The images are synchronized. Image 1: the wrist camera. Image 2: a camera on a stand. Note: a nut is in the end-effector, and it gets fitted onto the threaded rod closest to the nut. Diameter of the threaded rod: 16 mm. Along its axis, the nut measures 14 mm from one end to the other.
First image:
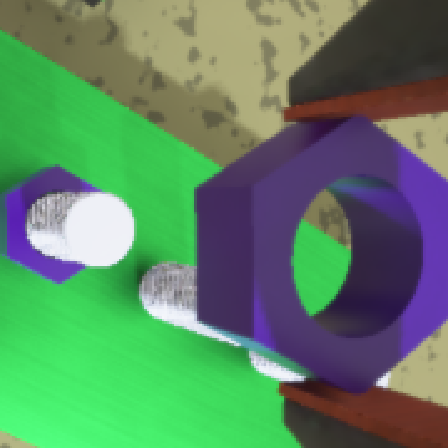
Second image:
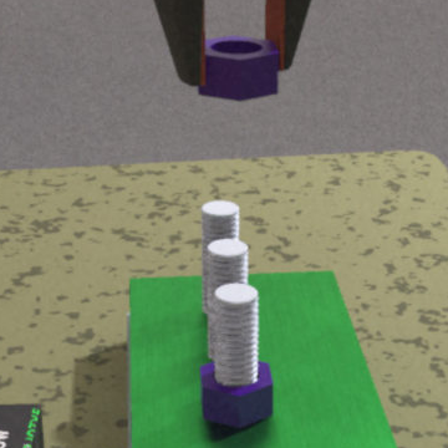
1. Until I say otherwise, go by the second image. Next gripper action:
It's lined up and straight, so slide it straight on.
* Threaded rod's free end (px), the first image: [100, 229]
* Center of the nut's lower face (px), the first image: [293, 249]
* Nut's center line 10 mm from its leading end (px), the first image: [342, 254]
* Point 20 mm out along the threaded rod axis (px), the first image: [133, 233]
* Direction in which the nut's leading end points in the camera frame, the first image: [-0.34, 0.00, 0.94]
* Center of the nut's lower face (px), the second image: [236, 87]
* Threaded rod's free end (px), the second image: [236, 292]
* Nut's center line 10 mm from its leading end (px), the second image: [236, 58]
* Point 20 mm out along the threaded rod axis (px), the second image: [236, 240]
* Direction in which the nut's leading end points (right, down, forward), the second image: [-0.03, 0.90, 0.42]
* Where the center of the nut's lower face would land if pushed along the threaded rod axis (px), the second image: [236, 292]
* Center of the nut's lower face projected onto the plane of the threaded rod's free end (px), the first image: [98, 228]

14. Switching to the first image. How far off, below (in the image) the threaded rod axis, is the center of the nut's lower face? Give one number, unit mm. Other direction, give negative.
0
